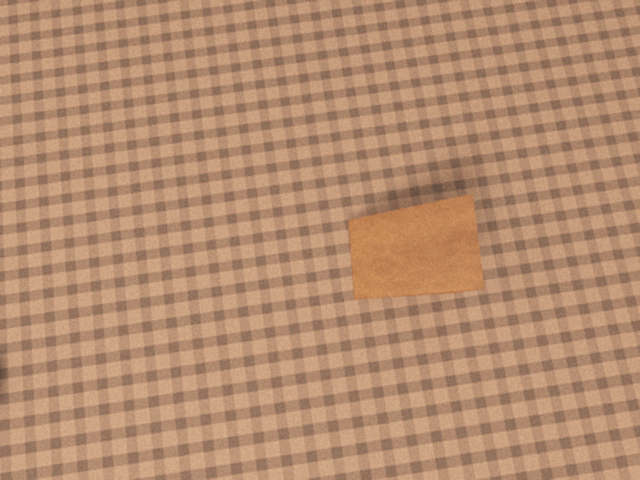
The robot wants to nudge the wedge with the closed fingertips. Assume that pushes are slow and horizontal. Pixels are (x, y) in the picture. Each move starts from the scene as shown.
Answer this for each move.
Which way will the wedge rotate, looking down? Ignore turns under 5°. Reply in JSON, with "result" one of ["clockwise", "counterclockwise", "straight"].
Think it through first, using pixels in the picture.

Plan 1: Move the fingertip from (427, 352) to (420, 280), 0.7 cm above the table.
Center of mass: (421, 252)
The line of the push goes through the center of mass.
That leaves almost no lever to turn it.
Answer: {"result": "straight"}

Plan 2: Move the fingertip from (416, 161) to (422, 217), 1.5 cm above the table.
Center of mass: (421, 252)
Looking along the push, its line passes 0.1 cm left of the center of mass.
That leaves almost no lever to turn it.
Answer: {"result": "straight"}
